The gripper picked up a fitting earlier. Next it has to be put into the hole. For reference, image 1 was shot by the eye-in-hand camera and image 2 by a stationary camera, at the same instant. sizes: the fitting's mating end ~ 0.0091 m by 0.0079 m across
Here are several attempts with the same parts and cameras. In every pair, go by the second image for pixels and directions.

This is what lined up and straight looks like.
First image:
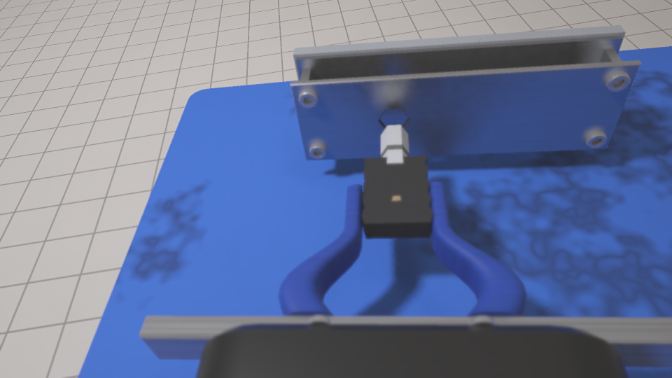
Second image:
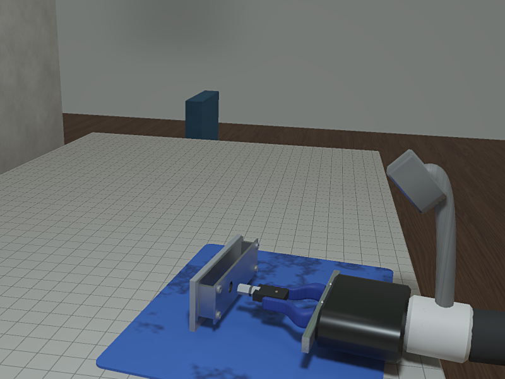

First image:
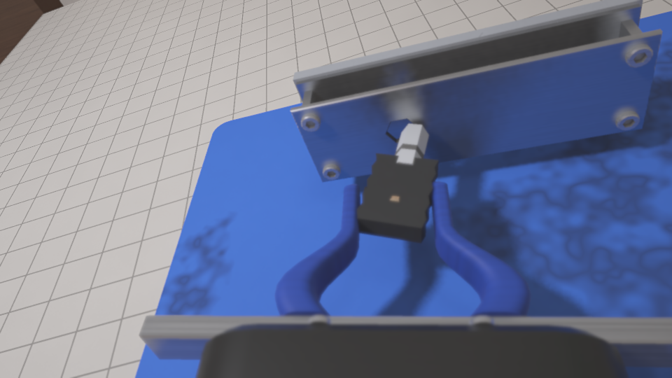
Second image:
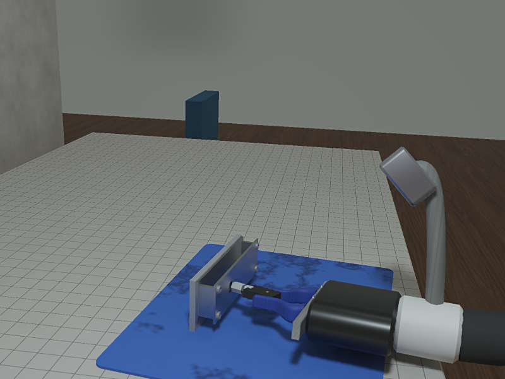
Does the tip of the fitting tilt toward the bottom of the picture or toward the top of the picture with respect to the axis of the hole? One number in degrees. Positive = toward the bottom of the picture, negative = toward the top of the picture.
-5
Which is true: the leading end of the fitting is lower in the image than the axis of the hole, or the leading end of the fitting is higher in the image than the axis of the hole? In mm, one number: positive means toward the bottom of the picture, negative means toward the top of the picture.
-1.2
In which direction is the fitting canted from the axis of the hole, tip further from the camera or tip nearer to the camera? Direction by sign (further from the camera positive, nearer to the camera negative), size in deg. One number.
12

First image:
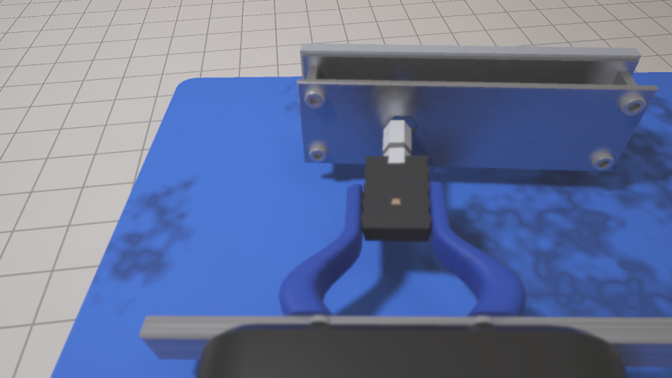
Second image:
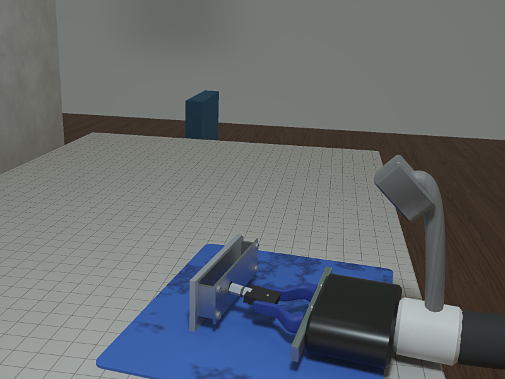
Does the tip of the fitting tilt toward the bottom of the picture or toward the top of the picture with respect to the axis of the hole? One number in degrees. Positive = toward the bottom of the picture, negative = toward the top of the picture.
-6
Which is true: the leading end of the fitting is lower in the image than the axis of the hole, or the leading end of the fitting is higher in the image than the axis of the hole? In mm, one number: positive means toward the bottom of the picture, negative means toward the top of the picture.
0.6
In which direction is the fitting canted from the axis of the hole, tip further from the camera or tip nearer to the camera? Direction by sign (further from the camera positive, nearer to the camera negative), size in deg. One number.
-1
